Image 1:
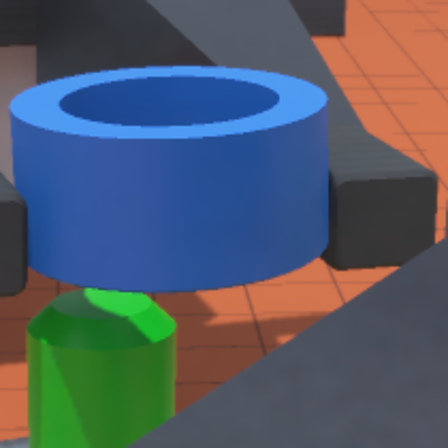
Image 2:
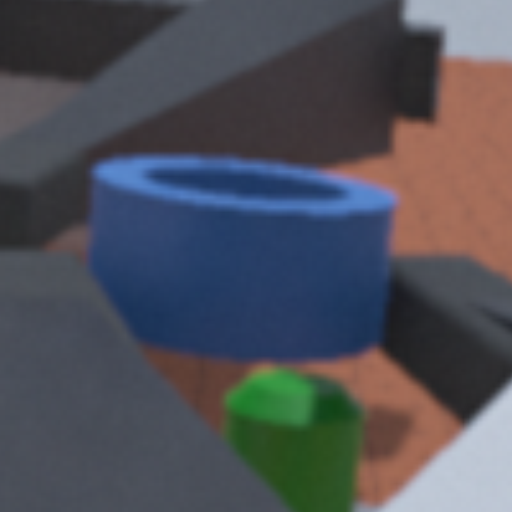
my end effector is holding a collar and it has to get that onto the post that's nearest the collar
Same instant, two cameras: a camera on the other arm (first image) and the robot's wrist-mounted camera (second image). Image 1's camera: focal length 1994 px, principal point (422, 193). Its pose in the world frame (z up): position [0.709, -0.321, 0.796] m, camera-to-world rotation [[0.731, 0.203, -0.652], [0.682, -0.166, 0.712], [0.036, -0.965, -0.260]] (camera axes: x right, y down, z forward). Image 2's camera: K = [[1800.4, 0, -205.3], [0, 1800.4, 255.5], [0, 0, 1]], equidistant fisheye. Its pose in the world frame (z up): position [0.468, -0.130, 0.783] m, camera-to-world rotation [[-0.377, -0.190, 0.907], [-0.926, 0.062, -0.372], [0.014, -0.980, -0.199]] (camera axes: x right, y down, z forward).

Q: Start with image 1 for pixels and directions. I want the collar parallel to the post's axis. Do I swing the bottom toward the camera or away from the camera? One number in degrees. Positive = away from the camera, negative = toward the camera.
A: -1
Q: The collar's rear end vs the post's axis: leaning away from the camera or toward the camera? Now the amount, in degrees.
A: Toward, 1°
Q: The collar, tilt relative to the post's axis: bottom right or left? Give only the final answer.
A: Right
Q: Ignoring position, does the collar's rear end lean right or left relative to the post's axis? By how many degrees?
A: Left, 2°
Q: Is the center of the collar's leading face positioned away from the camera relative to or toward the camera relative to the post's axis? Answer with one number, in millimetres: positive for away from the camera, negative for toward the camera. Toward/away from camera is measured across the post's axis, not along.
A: 1
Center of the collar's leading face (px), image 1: (174, 244)
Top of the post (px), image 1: (101, 302)
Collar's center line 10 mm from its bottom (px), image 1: (170, 127)
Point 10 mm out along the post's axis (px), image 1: (100, 185)
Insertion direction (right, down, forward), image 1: [-0.04, 0.97, 0.26]
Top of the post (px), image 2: (297, 381)
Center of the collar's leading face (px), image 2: (231, 326)
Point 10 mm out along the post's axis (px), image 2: (306, 266)
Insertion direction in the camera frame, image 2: [-0.01, 0.98, 0.20]
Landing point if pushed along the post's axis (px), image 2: (227, 379)
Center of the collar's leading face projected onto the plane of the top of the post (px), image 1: (174, 297)
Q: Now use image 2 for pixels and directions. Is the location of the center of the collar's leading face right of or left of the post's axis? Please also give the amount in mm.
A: Left, 6 mm
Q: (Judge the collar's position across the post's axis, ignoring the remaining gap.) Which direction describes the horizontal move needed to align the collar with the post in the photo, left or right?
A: Right
